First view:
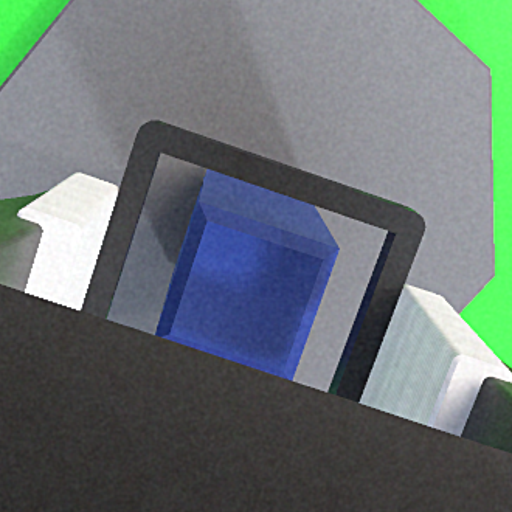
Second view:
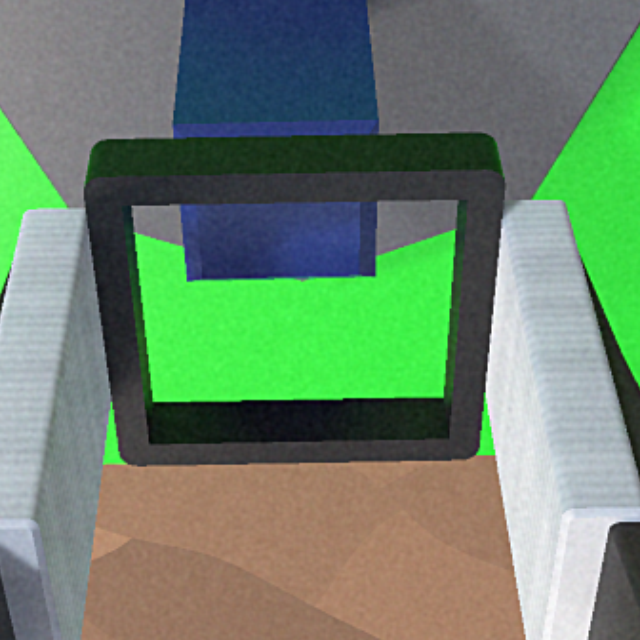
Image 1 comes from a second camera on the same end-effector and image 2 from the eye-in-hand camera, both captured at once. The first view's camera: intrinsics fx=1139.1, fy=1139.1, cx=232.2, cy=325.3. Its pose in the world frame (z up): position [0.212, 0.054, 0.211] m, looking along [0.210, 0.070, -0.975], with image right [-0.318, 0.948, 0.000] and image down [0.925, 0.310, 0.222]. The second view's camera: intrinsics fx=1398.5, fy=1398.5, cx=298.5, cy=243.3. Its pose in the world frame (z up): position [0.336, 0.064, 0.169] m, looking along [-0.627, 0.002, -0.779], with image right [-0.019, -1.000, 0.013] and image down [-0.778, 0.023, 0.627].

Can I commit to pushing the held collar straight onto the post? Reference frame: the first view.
Yes. It's lined up and straight, so push it straight on.
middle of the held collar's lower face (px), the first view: (237, 299)
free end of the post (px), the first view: (245, 297)
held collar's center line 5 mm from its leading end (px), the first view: (237, 307)
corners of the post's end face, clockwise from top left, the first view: (207, 220), (323, 259), (283, 371), (169, 334)
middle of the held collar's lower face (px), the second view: (296, 289)
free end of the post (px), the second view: (278, 215)
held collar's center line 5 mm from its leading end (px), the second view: (297, 321)
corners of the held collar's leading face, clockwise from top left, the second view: (88, 137), (498, 130), (472, 417), (125, 423)
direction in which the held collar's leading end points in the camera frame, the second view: [-0.01, -0.63, 0.78]
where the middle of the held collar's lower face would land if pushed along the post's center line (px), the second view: (295, 224)
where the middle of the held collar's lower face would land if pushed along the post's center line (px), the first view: (237, 284)

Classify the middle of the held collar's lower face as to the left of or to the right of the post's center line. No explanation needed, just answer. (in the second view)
right

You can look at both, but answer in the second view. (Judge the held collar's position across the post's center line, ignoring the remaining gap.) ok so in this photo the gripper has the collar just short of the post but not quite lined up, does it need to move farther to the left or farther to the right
farther to the left
